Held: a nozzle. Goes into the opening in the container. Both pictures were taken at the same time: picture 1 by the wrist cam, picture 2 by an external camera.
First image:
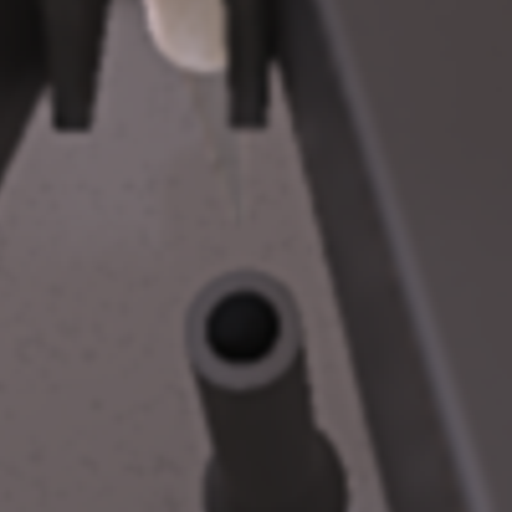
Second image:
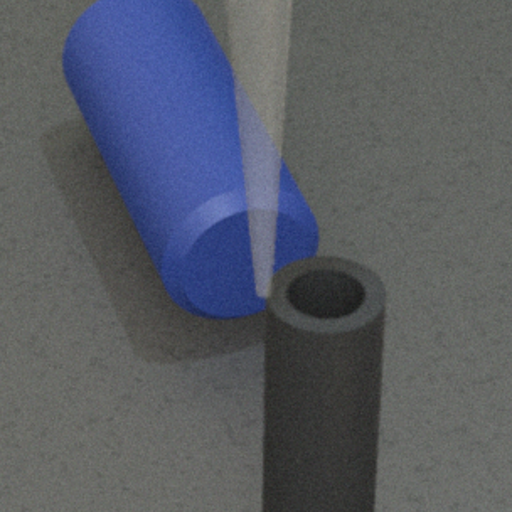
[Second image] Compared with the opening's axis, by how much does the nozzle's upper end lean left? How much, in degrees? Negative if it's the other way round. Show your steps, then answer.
Leading end at (263, 292)
20 mm back along its center line: (260, 96)
If it were straight, that would be at (267, 91)
The difference has a component of 6.7 px left
At about 12.99 px/mm, that's 6.7 / 12.99 = 0.5 mm
Its upper end leans asin(0.5 / 20) = 1° that way, so its leading end points right
=> 1

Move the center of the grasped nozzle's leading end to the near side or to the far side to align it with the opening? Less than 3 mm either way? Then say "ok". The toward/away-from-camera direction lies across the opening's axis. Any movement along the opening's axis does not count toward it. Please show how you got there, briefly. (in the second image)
The second image: leading end at (263, 292), opening at (326, 293)
The first image: leading end at (240, 221), opening at (243, 327)
Let g be the gap along the axis, d the offset away from the second image's camera, and s the offset to the right in the second image
s ≈ -5.2 mm
In the second image it looks -0.1 mm out along the axis: 0.77 g + 0.64 d + 0.01 s = -0.1
In the first image it looks 8.6 mm out along the axis: 0.31 g - 0.82 d - 0.48 s = 8.6
Solving: g = 4.7 mm, d = -5.7 mm
=> far side
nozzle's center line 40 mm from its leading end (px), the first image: (206, 9)
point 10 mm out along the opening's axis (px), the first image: (235, 289)
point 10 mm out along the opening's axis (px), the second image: (329, 199)
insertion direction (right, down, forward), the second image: [-0.02, 0.72, 0.69]
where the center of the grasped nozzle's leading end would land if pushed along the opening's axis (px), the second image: (263, 335)
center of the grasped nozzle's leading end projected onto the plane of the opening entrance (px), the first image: (244, 239)
